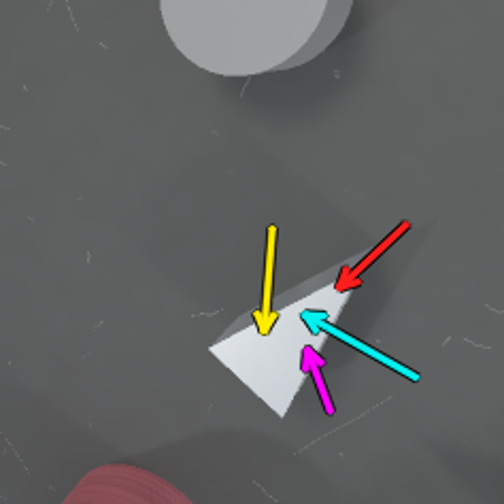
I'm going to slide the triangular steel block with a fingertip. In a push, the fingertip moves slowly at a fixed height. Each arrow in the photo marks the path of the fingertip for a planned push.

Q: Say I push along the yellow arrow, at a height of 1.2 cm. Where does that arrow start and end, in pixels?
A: From (272, 228) to (264, 331)

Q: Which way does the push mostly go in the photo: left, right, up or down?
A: down

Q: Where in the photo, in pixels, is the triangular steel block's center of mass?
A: (293, 330)

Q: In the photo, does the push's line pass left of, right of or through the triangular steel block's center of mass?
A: Left of it

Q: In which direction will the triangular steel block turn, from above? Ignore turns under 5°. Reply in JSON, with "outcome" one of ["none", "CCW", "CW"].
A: {"outcome": "CCW"}
